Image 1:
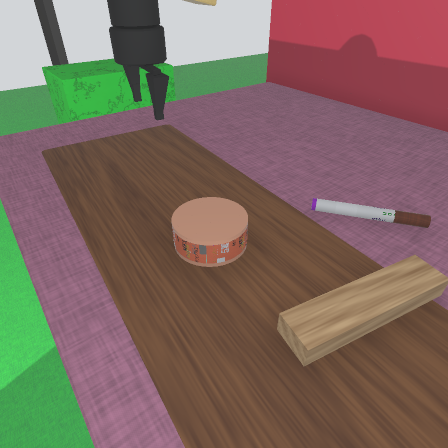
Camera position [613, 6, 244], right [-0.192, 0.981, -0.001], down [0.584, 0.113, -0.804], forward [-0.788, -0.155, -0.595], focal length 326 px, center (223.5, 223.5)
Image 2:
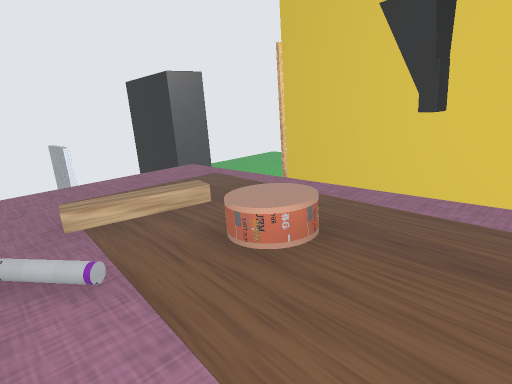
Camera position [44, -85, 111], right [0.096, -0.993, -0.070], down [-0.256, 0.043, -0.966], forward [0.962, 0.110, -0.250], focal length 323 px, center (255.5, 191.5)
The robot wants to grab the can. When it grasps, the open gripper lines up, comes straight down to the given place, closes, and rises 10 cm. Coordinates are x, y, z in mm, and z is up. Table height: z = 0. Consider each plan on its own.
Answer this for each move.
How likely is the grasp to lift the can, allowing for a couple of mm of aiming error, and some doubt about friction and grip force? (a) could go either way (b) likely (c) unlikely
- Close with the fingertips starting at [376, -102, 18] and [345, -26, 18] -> c
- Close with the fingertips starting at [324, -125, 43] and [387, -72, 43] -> c
